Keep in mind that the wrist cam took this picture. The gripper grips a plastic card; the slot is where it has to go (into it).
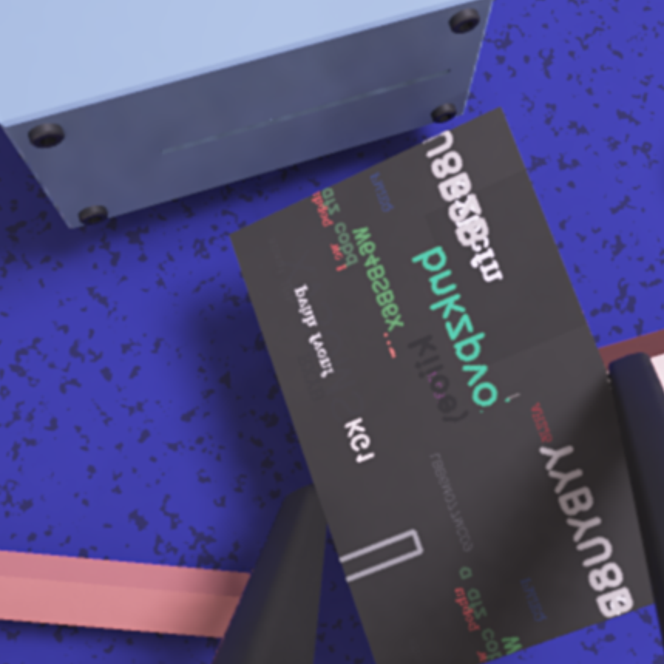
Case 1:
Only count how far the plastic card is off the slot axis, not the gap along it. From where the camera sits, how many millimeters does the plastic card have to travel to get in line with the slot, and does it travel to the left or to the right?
4.9 mm, to the left

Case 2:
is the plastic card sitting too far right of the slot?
yes

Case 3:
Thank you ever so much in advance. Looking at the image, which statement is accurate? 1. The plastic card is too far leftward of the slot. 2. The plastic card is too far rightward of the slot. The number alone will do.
2

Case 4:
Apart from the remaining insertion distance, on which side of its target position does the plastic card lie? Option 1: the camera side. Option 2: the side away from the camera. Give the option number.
1

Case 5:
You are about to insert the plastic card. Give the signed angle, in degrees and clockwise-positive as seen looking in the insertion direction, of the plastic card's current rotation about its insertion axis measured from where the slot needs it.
-23°
